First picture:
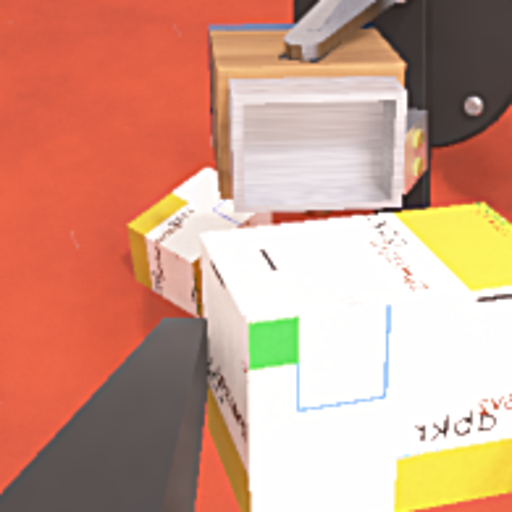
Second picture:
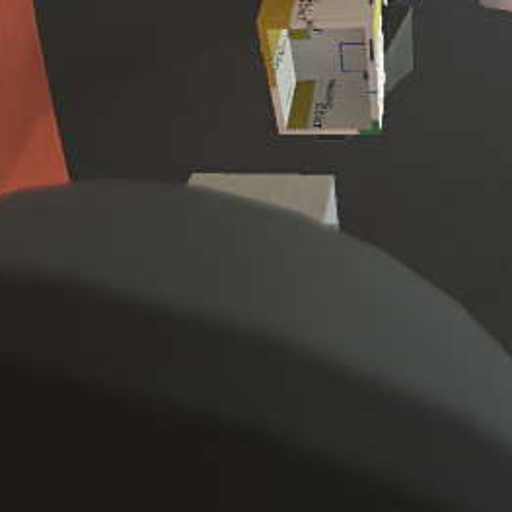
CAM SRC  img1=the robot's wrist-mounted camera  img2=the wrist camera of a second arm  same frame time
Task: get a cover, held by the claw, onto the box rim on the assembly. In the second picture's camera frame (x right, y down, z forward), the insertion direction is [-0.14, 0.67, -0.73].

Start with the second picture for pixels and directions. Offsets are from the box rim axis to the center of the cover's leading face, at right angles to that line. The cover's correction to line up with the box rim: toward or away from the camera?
Toward

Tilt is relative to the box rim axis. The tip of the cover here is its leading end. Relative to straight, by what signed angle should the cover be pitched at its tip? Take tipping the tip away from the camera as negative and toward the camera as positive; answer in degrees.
+9°

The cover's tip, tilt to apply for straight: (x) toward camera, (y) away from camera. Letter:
x

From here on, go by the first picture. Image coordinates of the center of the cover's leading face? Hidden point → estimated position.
(344, 315)

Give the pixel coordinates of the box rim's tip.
(319, 153)

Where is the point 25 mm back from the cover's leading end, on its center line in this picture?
(410, 405)

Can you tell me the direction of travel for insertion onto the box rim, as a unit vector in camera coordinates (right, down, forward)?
[-0.11, -0.42, 0.90]

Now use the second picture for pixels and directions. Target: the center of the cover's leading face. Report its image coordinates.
(322, 81)

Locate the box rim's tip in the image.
(274, 249)

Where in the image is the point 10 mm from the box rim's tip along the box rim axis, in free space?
(283, 213)

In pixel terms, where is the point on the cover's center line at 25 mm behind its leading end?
(331, 28)

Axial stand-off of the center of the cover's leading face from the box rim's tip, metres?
0.0710 m

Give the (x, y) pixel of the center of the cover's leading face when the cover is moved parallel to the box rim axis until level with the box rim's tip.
(272, 270)

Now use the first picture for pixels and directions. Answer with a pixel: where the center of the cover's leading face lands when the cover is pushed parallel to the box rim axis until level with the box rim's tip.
(291, 159)

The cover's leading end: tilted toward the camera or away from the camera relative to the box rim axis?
toward
